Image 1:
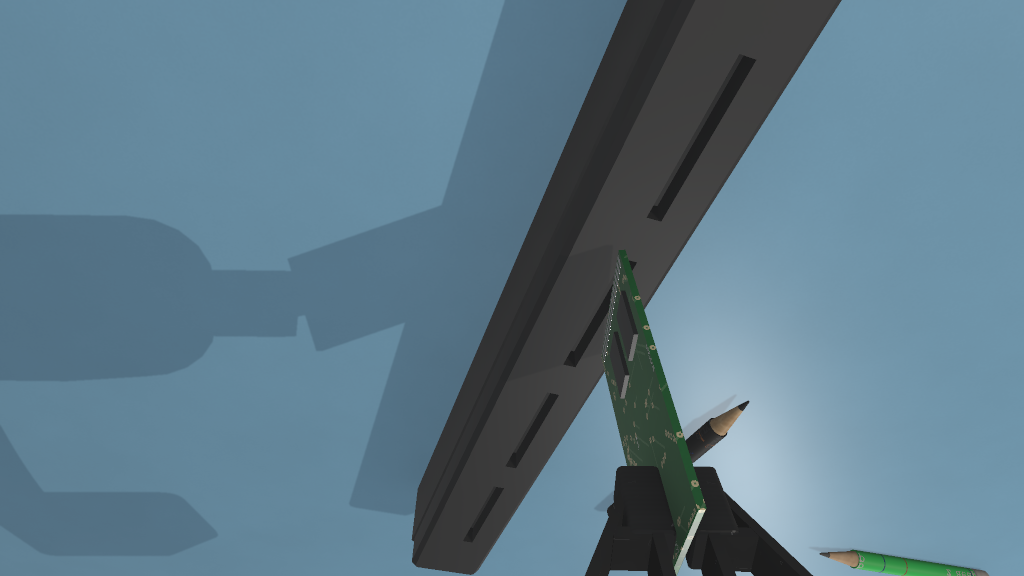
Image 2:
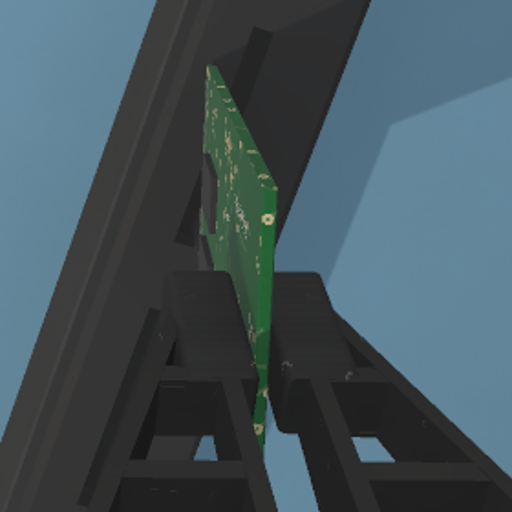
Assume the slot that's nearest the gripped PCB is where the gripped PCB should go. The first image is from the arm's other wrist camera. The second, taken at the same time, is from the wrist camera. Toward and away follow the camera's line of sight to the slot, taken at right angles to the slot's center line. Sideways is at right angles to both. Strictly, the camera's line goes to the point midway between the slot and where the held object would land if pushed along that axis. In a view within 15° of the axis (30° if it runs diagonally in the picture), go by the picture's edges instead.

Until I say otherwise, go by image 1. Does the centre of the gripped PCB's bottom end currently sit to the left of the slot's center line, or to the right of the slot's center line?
Right

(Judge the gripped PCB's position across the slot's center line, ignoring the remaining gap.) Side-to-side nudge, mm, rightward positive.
-4.1 mm

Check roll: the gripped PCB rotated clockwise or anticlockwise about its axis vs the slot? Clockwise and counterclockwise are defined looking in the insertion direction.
Anticlockwise

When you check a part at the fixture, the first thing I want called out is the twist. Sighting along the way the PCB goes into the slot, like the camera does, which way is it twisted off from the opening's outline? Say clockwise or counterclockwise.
counterclockwise

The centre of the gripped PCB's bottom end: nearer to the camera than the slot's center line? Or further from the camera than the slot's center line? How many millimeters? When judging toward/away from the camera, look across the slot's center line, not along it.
5.2 mm nearer

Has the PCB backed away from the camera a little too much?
No

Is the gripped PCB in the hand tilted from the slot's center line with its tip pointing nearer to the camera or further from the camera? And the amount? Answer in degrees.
3 degrees nearer

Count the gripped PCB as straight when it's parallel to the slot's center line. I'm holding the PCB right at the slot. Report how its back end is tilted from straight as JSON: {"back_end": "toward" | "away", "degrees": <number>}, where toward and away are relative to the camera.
{"back_end": "away", "degrees": 3}

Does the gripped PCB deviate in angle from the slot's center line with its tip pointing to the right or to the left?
Left

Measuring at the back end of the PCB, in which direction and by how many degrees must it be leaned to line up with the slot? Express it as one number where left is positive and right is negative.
+5°
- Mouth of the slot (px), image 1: (597, 317)
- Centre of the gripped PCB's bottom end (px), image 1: (612, 306)
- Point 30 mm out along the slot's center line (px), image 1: (608, 410)
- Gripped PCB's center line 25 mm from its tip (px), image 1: (633, 385)
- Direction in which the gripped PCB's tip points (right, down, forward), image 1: [-0.09, -0.70, 0.71]
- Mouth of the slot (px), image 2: (223, 139)
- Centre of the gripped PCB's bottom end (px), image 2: (206, 174)
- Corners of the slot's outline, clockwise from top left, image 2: (253, 26), (274, 32), (193, 247), (173, 241)
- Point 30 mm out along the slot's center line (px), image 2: (265, 202)
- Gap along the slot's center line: 2.0 mm
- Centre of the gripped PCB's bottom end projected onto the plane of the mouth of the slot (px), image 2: (204, 170)
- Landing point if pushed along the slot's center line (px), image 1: (611, 301)
